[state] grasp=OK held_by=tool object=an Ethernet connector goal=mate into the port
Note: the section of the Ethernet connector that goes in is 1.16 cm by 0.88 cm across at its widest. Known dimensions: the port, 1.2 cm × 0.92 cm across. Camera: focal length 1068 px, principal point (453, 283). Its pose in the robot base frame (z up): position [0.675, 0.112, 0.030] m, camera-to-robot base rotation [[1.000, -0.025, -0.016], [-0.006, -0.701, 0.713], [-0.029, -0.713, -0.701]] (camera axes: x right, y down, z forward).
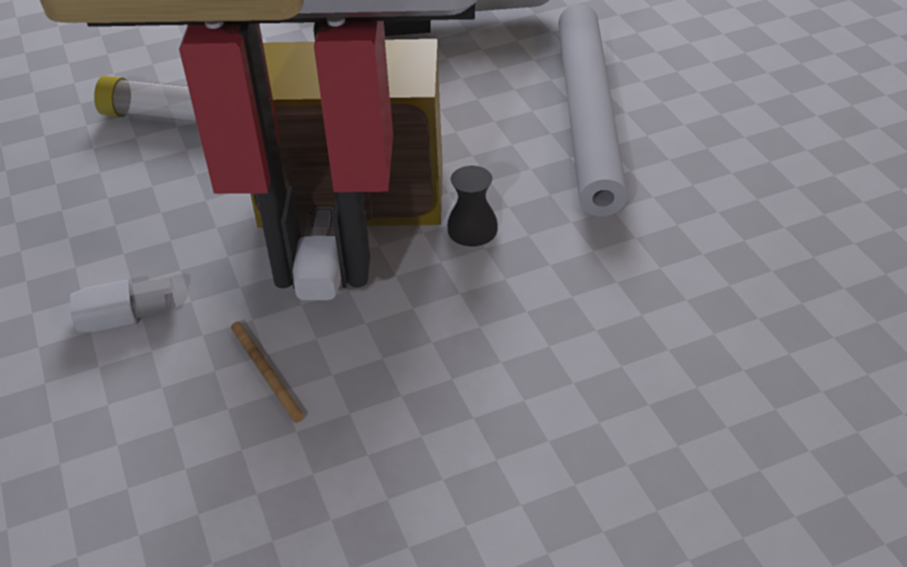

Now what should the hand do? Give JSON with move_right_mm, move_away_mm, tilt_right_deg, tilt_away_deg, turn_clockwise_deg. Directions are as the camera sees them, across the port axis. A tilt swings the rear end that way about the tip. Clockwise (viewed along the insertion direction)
{"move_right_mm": 0.2, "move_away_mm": 0.1, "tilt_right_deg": 0, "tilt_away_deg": 1, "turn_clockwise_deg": 0}

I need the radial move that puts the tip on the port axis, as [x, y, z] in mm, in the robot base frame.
[0.1, 0.0, -0.1]

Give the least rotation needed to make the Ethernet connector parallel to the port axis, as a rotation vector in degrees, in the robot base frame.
[1, 0, 0]

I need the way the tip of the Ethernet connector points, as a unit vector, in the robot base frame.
[0.02, 1.00, -0.01]

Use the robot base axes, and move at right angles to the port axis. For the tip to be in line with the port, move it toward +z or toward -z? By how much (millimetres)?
0 mm
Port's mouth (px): (325, 220)
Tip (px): (325, 220)
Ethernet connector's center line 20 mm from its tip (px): (319, 257)
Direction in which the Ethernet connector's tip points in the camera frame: [0.01, -0.69, 0.72]
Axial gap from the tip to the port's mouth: 0 mm
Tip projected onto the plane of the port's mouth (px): (325, 220)
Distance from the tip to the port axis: 0 mm
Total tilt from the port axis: 1°
